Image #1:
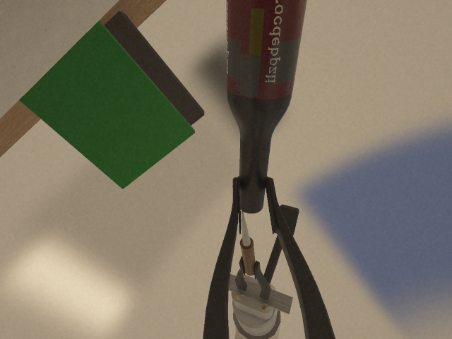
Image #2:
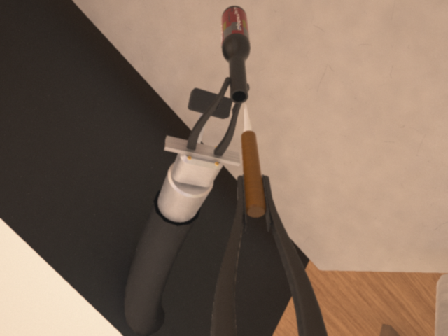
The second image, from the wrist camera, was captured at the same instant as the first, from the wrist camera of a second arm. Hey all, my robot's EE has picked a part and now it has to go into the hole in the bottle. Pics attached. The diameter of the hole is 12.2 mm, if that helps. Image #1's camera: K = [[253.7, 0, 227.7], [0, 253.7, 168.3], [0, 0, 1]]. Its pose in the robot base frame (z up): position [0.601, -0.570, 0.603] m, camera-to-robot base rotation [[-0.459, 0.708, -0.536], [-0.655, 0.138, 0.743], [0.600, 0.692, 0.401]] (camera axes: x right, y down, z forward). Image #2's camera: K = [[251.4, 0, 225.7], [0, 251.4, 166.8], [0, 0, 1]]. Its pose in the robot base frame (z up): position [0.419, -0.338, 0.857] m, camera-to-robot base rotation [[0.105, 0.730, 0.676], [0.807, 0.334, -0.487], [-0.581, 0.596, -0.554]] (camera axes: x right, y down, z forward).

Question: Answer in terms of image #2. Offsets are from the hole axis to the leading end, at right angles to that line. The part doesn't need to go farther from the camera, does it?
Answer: No, it doesn't.
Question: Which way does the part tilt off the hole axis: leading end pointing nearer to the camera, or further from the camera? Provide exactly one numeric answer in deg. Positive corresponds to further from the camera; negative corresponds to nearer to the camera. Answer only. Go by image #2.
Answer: 14
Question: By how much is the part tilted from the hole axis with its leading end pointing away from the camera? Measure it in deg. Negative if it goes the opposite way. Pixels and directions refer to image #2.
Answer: 14
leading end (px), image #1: x=242, y=211
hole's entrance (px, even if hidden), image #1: x=250, y=204
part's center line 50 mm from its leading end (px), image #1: x=246, y=243
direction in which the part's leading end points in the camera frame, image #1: [-0.11, -0.64, -0.76]
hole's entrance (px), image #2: x=239, y=96
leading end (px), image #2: x=245, y=103
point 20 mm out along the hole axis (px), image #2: x=240, y=113
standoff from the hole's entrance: 7.7 mm
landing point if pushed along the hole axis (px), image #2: x=244, y=97
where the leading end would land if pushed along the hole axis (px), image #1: x=242, y=203
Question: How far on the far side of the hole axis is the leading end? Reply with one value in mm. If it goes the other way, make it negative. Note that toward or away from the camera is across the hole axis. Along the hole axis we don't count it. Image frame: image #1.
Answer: 0.3
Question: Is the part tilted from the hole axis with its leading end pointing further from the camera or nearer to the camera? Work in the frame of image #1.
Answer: nearer
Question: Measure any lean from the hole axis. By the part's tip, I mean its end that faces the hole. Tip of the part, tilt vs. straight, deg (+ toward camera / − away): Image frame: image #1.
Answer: 13°
